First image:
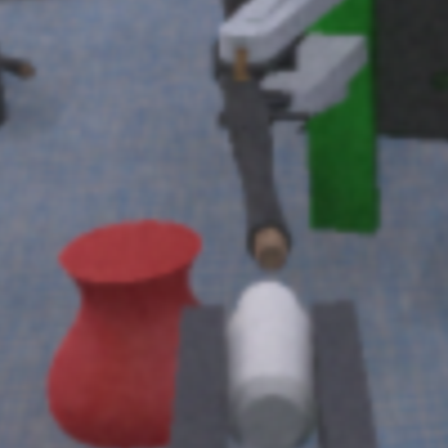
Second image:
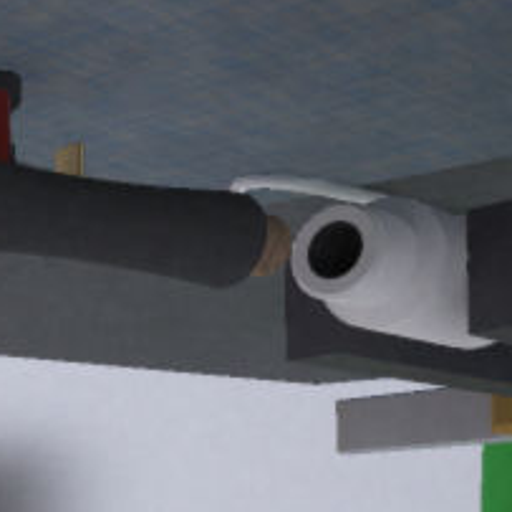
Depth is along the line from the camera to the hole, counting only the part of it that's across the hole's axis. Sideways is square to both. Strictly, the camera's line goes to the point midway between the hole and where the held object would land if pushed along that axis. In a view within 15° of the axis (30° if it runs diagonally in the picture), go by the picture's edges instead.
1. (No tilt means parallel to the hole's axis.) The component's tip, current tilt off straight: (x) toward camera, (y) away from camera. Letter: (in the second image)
x

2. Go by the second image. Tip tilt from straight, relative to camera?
2° toward the camera.

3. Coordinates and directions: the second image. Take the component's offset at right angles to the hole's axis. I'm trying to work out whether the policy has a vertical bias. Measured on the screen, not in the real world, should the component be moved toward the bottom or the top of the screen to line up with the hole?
Top

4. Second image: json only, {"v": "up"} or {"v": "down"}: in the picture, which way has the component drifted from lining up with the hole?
{"v": "down"}

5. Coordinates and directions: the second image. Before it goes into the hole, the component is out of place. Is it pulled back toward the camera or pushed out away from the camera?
Pulled back

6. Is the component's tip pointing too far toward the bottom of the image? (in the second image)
No

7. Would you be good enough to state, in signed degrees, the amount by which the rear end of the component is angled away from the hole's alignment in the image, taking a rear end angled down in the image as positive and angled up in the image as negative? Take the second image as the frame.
+4°
